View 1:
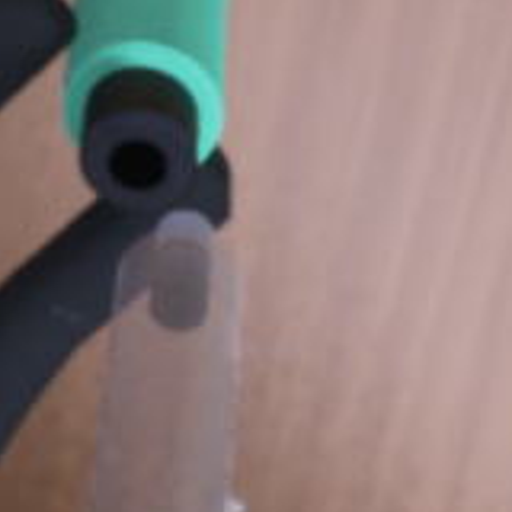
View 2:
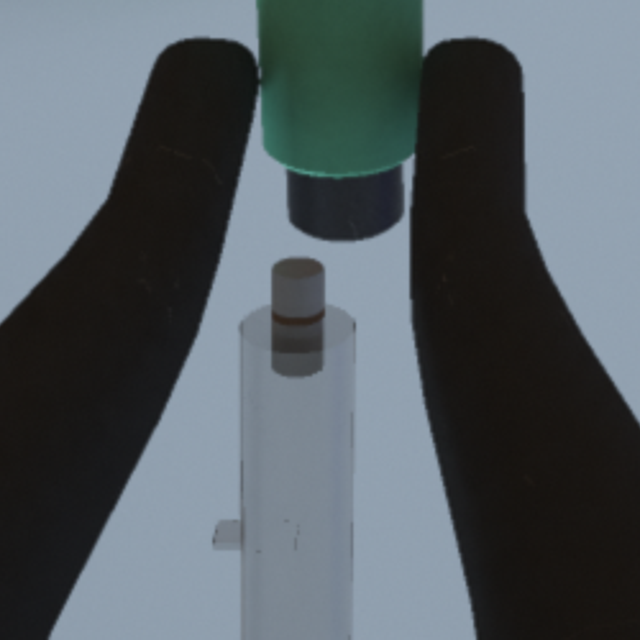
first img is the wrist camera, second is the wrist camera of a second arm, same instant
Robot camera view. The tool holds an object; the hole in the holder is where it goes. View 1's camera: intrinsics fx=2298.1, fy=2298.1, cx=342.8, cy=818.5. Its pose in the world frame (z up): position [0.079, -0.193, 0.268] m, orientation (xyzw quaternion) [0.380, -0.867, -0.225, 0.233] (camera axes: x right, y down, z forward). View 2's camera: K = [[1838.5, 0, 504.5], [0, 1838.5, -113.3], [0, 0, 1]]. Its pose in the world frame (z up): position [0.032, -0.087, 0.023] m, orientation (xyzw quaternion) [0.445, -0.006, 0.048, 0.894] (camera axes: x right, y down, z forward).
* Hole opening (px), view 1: (138, 165)
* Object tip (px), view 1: (185, 231)
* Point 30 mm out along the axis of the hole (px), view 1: (114, 469)
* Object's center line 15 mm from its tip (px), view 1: (170, 392)
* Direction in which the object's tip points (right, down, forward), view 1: [0.03, -0.82, 0.57]
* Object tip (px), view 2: (297, 267)
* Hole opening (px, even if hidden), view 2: (346, 216)
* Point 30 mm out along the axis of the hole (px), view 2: (356, 581)
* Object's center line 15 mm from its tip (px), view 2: (297, 459)
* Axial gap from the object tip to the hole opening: 5 mm
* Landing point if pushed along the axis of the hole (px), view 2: (295, 208)
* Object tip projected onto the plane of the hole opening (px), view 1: (188, 190)

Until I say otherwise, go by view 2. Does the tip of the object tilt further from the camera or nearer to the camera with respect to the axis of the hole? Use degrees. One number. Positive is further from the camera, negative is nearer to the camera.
+4

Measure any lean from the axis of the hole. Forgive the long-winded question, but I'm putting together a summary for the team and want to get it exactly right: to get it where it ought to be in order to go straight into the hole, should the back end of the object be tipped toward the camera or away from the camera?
Away

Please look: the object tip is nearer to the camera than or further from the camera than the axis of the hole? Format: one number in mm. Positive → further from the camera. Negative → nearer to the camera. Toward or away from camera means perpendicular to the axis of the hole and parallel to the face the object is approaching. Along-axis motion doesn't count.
+2

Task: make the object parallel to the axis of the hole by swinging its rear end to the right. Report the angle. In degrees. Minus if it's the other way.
+2

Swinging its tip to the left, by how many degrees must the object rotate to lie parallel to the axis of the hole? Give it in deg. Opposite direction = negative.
+2
